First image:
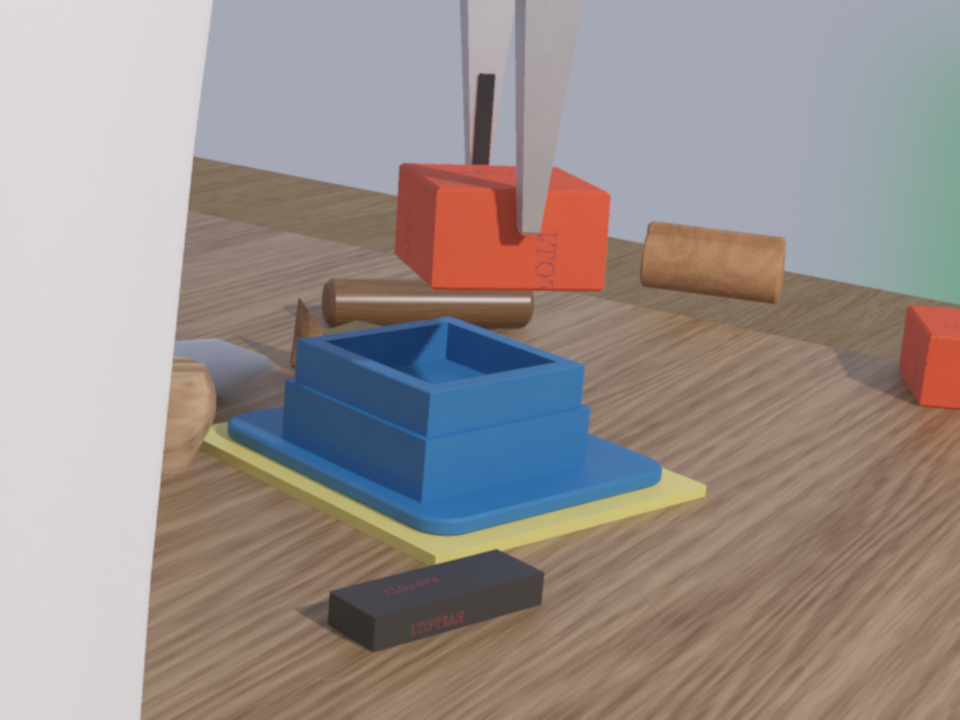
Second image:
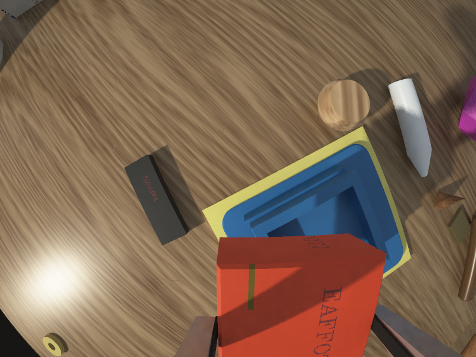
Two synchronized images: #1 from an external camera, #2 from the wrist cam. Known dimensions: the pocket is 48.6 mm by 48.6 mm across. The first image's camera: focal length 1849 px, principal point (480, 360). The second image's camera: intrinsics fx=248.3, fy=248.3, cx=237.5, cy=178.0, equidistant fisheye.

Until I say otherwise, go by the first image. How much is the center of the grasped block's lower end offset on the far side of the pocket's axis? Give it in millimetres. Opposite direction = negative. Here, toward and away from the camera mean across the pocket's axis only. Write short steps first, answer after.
The first image: leading end at (495, 274), pocket at (440, 351)
The second image: leading end at (283, 294), pocket at (330, 250)
Let g be the gap along the axis, d the offset away from the first image's camera, and s the offset to the right in the first image
s ≈ 13.7 mm
In the first image it looks 22.3 mm out along the axis: 0.96 g + 0.27 d = 22.3
In the second image it looks -1.2 mm out along the axis: 0.47 g + 0.79 d + 0.38 s = -1.2
Solving: g = 30.6 mm, d = -26.3 mm
Answer: -26.3
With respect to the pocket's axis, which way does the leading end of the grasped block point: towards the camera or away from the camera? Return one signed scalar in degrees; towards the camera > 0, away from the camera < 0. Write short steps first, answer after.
If it were straight, the grasped block would be seen about 77° from end-on
It's seen about 79° from end-on
Its back end leans 79 - 77 = 2° away from the camera, so its leading end points towards the camera
Answer: 2
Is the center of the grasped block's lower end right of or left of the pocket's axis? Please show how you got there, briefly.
Leading end at (495, 274), pocket at (440, 351)
Gap along the axis ≈ 30.6 mm
Pushed straight in, it lands at (486, 380)
Its miss has a component of 47.9 px right
Scale that way ≈ 3.5 px/mm
Offset = 47.9 / 3.5 = 13.7 mm
Answer: Right
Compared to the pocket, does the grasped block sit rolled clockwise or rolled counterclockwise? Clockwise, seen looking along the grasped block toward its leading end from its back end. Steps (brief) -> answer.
Across its leading end, its midline runs from (415, 273) to (573, 275)
Matched to the pocket, that would run from (433, 281) to (553, 267)
So it's rolled about 28° clockwise
Answer: Clockwise
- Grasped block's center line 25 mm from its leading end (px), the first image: (501, 183)
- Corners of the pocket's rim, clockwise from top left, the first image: (324, 341), (448, 322), (557, 362), (432, 384)
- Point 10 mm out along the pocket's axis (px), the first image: (443, 318)
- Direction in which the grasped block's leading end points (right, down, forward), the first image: [-0.06, 0.97, 0.23]
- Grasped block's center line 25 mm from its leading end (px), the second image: (301, 333)
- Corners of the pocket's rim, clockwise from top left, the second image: (266, 233), (352, 185), (382, 263), (305, 308)
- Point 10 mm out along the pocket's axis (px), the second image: (337, 257)
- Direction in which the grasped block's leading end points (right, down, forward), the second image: [-0.04, -0.03, 1.00]
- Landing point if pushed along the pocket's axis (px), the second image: (273, 265)
